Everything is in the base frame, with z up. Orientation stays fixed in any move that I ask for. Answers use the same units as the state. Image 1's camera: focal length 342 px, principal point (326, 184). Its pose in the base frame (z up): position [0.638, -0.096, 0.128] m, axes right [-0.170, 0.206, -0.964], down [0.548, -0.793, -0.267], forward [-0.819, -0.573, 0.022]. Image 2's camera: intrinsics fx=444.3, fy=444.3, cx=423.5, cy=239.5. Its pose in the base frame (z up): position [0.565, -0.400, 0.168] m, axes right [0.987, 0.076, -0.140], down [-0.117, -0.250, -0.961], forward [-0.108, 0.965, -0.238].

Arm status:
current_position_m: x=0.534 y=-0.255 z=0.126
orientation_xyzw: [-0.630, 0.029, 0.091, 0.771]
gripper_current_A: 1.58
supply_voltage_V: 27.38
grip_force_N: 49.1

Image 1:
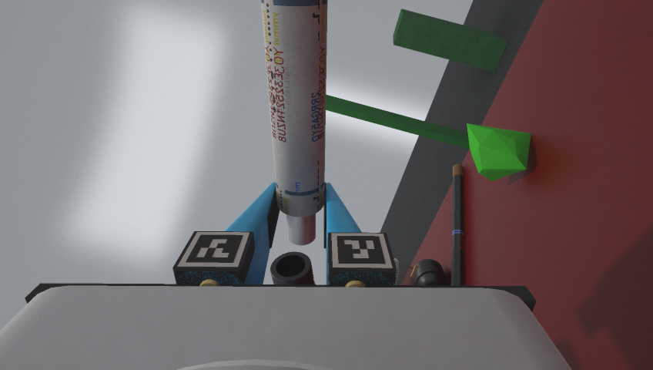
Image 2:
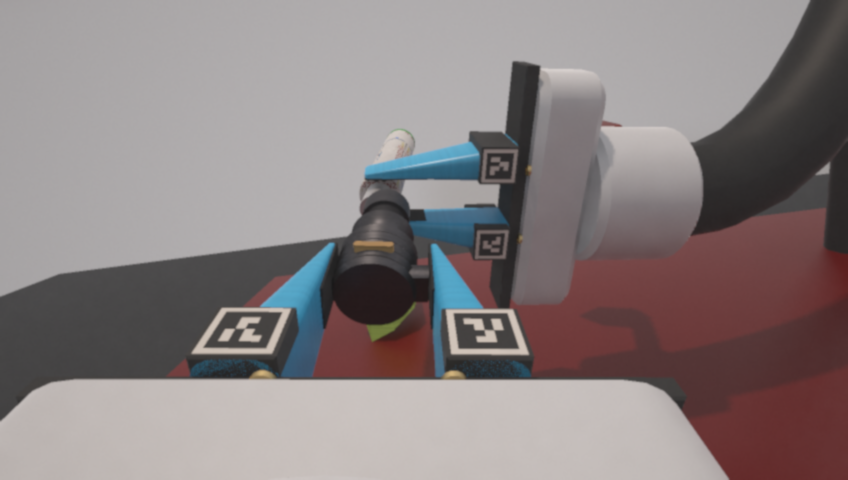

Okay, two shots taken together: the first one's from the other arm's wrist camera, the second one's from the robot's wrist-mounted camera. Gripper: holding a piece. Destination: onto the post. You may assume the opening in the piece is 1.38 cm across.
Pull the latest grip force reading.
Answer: 49.1 N

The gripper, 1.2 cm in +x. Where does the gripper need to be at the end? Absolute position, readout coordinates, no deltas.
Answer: x=0.546 y=-0.255 z=0.126

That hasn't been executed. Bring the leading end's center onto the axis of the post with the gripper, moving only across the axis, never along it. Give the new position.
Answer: x=0.526 y=-0.254 z=0.122
